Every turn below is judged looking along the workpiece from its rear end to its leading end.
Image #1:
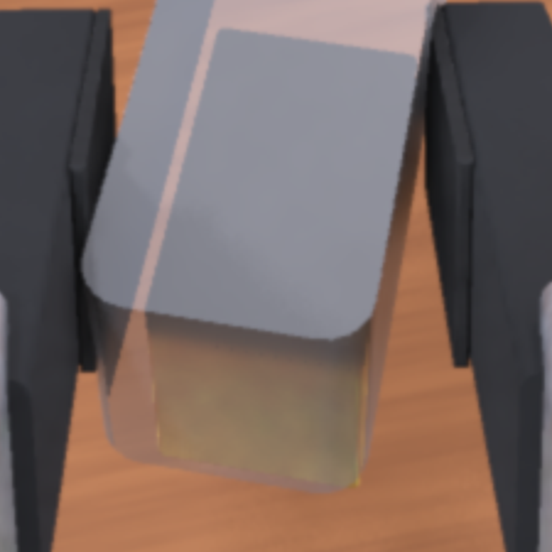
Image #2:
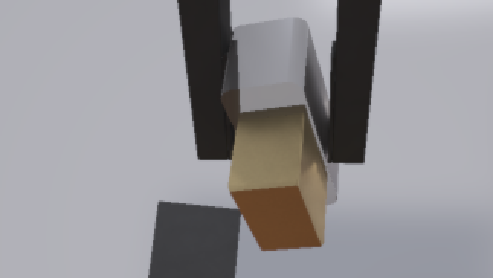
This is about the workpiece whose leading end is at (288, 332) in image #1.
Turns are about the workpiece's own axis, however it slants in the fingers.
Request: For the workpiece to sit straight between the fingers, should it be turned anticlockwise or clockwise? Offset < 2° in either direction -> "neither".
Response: anticlockwise
